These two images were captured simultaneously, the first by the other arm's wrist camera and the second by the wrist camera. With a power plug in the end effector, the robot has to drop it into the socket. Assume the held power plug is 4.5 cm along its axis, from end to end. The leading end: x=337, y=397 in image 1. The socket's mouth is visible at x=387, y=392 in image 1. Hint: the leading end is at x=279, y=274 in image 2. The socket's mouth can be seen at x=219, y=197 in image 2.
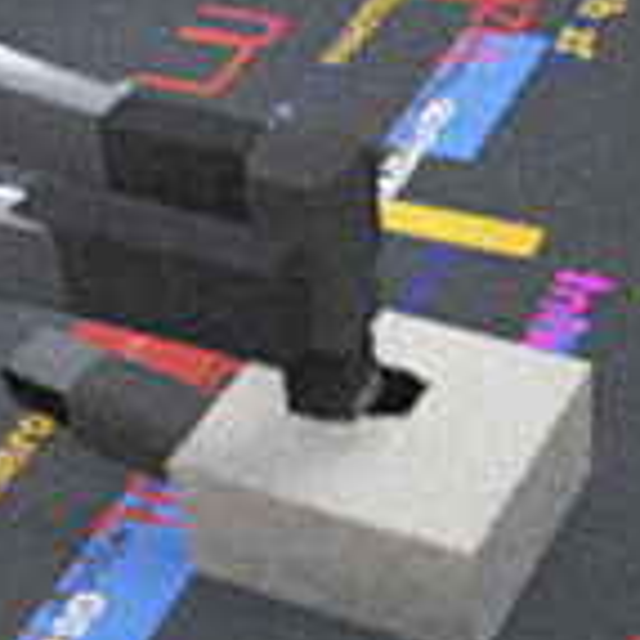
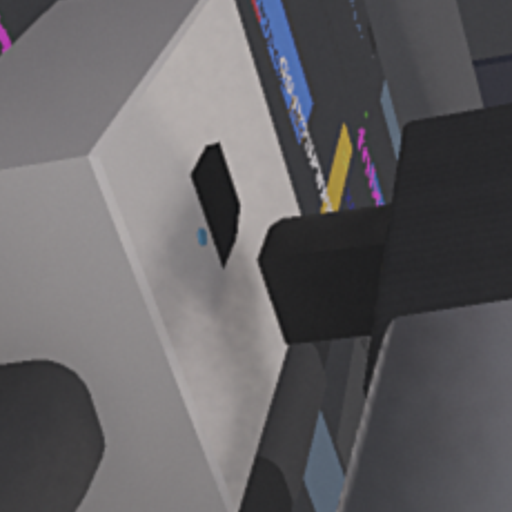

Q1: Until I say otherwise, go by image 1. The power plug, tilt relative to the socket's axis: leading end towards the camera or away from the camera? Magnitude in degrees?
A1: 0.2 deg away
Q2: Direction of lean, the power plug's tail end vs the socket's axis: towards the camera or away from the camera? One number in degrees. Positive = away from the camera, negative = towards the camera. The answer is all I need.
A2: -0.2
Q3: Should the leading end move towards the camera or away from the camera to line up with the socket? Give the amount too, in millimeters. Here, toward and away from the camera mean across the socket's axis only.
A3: 6 mm away
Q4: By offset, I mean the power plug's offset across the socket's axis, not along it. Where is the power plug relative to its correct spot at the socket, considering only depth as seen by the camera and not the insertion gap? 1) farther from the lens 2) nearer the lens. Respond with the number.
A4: 2
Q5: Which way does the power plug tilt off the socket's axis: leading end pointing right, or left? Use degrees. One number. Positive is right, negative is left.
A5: 1.2
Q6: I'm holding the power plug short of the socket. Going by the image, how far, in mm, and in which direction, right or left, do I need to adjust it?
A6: 8 mm, right
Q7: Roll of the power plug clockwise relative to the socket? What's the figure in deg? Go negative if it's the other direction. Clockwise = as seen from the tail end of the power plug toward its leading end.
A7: -2.1
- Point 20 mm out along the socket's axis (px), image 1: x=378, y=293
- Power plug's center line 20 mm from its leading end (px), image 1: x=323, y=295
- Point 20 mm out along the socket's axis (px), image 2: x=382, y=172
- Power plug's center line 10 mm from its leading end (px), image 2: x=361, y=264
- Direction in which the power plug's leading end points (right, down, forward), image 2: [-0.98, 0.14, 0.16]
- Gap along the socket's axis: 6 mm
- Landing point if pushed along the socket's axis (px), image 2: x=235, y=280
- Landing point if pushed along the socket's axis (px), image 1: x=340, y=423
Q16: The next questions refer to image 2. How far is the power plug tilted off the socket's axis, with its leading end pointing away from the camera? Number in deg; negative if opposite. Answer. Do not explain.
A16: 0.4
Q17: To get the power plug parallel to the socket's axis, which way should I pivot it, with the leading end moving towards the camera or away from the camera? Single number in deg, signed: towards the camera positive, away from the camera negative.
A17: 0.4
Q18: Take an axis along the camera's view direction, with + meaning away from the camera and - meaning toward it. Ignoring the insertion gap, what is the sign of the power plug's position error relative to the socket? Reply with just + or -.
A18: +
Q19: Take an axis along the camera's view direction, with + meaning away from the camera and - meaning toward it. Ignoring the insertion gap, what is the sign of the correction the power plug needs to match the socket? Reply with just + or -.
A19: -
